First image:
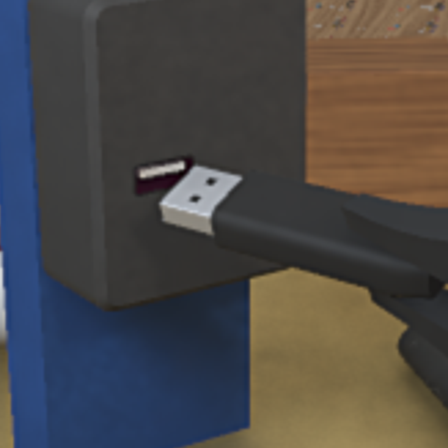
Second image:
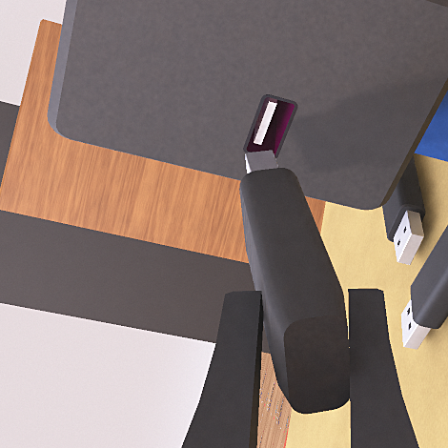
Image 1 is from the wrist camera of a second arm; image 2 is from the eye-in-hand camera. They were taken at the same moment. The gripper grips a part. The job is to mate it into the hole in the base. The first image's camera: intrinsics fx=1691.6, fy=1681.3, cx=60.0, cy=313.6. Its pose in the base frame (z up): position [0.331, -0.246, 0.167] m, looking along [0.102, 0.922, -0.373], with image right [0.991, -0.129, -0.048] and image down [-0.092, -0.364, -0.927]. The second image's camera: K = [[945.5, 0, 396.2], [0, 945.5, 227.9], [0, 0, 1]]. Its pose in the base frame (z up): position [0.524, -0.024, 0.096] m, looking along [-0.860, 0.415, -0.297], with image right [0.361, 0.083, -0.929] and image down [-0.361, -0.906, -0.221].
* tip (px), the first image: x=179, y=193
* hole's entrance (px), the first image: x=164, y=175
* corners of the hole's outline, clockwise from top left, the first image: x=135, y=168, x=192, y=156, x=193, y=182, x=136, y=194
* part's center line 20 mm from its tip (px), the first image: x=272, y=217
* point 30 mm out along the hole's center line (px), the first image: x=254, y=216
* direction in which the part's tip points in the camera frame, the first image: [-0.78, -0.26, 0.58]
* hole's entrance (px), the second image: x=270, y=128
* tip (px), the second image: x=262, y=185
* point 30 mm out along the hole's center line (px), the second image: x=261, y=259
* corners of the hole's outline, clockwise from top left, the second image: x=265, y=96, x=295, y=104, x=274, y=157, x=245, y=150
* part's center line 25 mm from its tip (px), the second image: x=283, y=253
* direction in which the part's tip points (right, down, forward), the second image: [-0.24, -0.42, 0.87]
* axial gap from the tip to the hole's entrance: 11 mm
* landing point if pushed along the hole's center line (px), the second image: x=265, y=142
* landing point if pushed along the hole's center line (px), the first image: x=149, y=179
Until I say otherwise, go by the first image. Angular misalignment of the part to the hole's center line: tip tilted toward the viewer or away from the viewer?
toward
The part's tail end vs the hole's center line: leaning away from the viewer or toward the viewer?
away
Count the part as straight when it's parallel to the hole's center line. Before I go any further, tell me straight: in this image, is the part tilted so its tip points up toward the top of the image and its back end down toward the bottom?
No
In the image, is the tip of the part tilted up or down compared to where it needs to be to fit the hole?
down
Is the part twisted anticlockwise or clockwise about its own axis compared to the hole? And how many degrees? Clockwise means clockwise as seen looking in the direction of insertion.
20° anticlockwise
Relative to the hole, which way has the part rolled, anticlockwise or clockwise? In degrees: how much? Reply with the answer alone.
20° anticlockwise
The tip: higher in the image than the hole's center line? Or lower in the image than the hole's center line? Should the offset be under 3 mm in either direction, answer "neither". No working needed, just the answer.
neither
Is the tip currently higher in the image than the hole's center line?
no
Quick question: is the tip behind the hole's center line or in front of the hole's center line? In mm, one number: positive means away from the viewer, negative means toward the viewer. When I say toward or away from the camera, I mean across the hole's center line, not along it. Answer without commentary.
-3
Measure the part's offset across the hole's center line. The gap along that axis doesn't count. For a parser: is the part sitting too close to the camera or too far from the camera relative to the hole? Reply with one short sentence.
It is too close to the camera.
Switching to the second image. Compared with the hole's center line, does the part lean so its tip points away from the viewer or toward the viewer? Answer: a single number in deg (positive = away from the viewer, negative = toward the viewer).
22
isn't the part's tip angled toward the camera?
no
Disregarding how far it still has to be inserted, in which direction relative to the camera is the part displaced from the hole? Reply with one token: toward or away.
away
